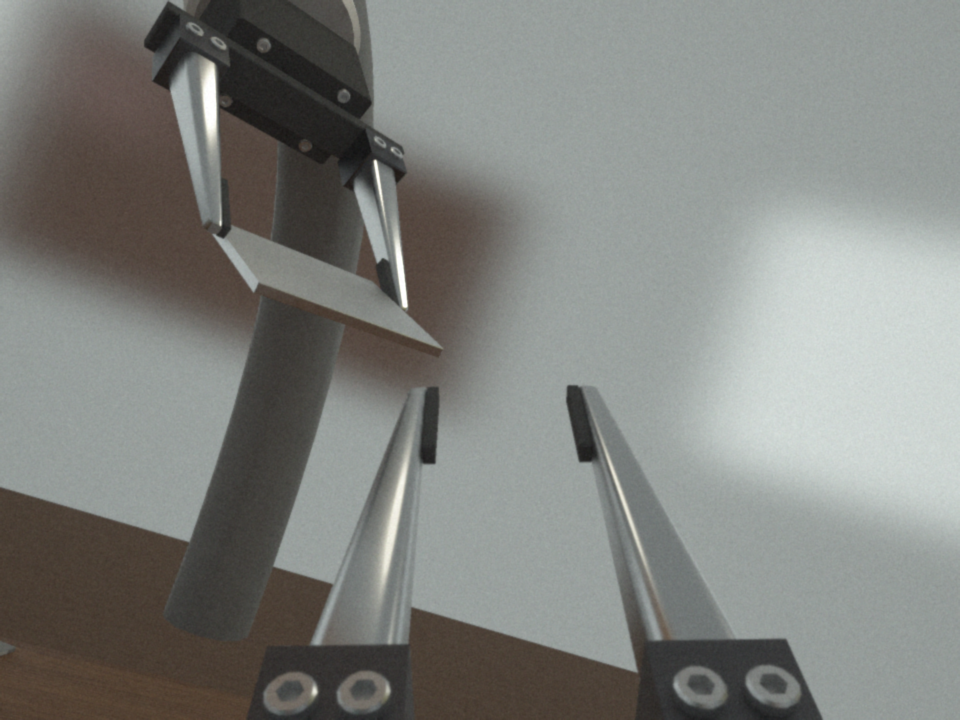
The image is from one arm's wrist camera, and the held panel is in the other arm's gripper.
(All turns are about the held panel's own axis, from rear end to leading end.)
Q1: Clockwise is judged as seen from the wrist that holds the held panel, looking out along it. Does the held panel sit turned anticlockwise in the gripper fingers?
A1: No
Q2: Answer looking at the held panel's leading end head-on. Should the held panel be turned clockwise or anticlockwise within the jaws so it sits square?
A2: Clockwise
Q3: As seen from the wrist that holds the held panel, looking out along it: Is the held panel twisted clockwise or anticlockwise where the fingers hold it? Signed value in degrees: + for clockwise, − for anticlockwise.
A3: 3
